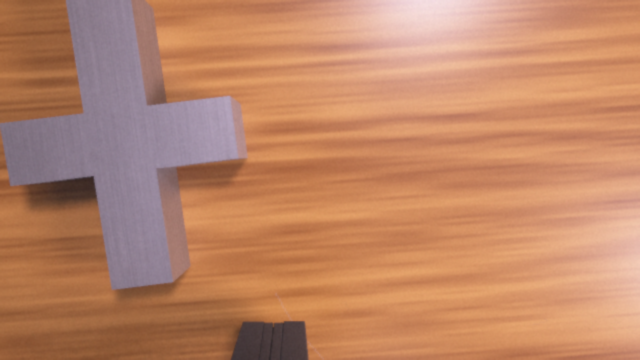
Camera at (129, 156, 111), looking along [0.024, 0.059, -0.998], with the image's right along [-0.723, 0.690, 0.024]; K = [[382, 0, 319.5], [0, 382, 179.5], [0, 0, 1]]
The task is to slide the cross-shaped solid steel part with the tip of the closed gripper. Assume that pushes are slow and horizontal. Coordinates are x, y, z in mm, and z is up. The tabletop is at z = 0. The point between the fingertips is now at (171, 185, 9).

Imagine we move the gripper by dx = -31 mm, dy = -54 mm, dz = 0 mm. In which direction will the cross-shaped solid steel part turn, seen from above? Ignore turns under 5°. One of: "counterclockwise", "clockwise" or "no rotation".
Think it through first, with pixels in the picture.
The push goes from (274, 337) to (218, 115).
In the picture, it goes mostly up.
The center of mass is at (133, 142).
The push's line passes right of the center of mass.
Pushing up, right of the center of mass, turns it counterclockwise.
Answer: counterclockwise
